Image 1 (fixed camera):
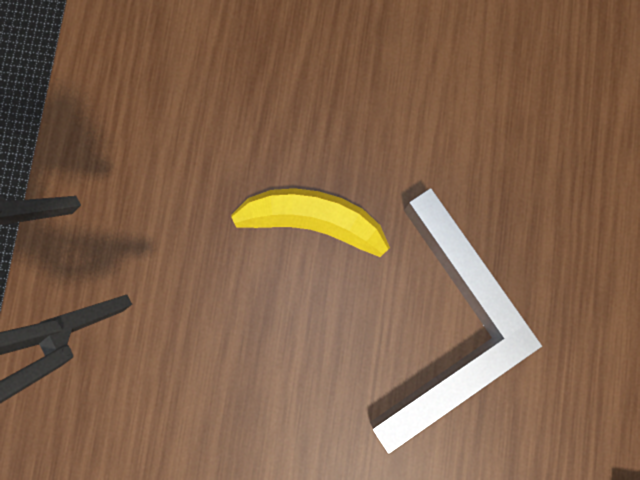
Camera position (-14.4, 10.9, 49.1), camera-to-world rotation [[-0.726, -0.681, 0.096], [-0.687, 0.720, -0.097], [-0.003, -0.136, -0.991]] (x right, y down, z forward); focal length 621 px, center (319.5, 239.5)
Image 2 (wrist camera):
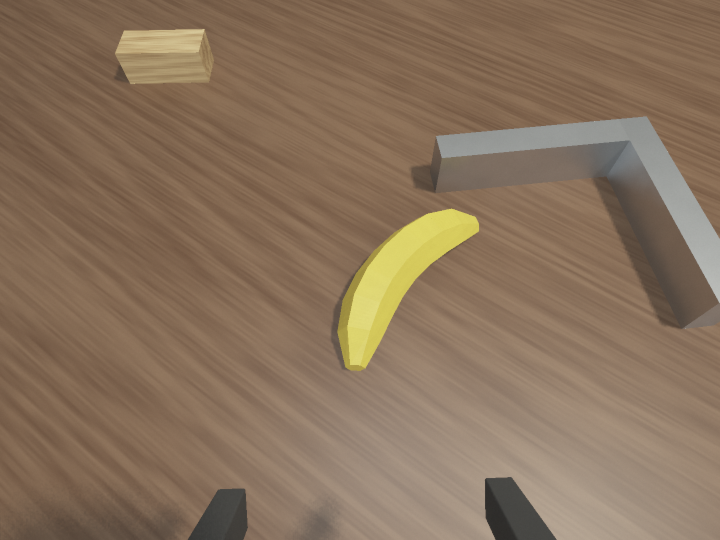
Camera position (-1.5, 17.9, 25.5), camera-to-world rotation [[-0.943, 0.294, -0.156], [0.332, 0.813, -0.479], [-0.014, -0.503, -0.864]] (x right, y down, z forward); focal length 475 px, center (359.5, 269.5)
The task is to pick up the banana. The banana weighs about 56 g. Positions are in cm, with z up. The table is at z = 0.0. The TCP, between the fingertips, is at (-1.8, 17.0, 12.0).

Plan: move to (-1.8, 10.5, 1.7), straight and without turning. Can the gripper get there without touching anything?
Yes.
